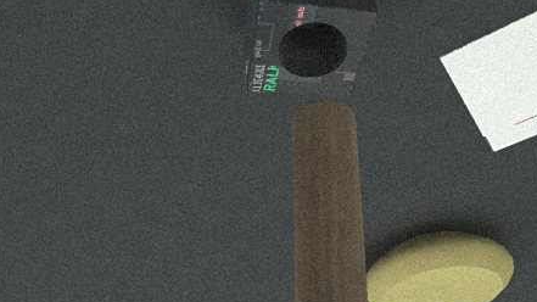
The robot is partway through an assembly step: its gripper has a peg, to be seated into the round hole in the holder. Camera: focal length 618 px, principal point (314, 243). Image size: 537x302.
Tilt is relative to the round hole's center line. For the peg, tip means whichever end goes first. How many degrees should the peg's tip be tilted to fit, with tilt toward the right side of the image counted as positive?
-4°

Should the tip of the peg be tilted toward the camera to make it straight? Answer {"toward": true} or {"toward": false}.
{"toward": false}

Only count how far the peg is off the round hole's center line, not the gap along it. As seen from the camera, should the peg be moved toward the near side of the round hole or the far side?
near

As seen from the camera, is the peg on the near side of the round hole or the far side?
far

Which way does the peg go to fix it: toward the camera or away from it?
Toward the camera, 3.9 mm.

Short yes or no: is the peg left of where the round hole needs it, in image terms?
No
